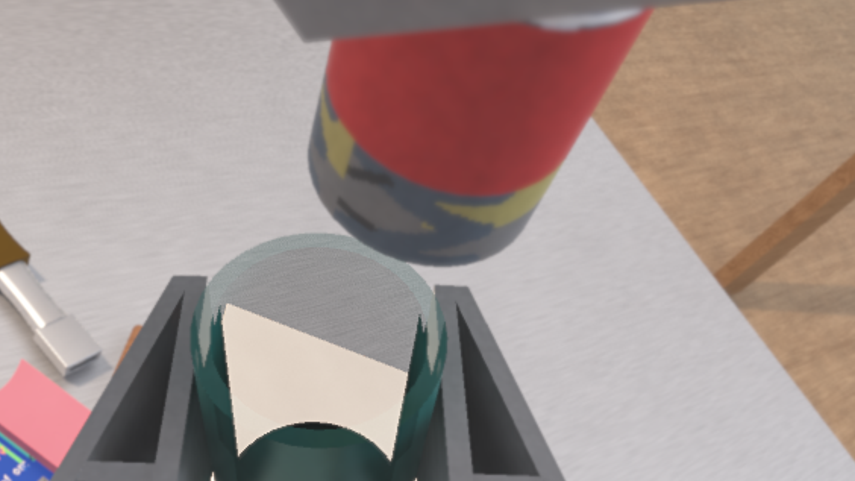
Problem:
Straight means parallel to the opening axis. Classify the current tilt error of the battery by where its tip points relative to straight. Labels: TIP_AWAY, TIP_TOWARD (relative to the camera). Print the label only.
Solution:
TIP_AWAY
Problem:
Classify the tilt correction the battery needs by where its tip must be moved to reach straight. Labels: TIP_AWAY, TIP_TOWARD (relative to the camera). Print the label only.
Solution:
TIP_TOWARD
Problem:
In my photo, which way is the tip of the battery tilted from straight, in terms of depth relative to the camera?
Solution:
Away from the camera
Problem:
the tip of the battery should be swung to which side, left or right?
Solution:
right
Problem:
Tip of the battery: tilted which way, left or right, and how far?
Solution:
8° to the left
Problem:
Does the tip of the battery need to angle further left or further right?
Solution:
Further right
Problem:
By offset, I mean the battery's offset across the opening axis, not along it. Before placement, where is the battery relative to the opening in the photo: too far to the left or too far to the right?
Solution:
It's too far to the right.
